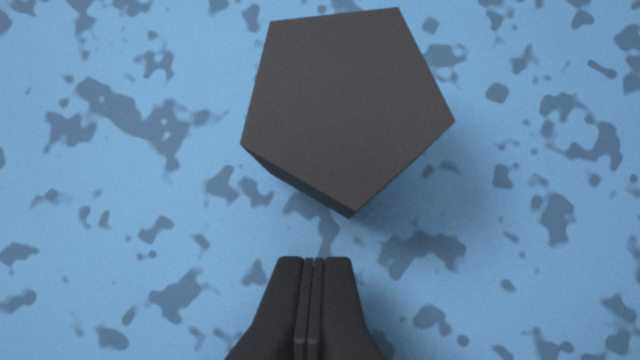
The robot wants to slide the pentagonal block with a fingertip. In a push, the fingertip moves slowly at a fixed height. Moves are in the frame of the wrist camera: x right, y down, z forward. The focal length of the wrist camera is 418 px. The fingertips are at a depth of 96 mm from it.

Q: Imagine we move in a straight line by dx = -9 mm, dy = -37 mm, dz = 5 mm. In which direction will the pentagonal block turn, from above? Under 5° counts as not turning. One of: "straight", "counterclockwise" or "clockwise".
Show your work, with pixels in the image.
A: The push goes from (314, 287) to (278, 128).
In the image, it goes mostly up.
The center of mass is at (341, 124). Projected to the push's height, it's at (341, 130).
The push's line passes left of the center of mass.
Pushing up, left of the center of mass, turns it clockwise.
Answer: clockwise

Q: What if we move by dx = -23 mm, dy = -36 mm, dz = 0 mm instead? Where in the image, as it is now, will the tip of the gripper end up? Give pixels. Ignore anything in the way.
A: (213, 130)
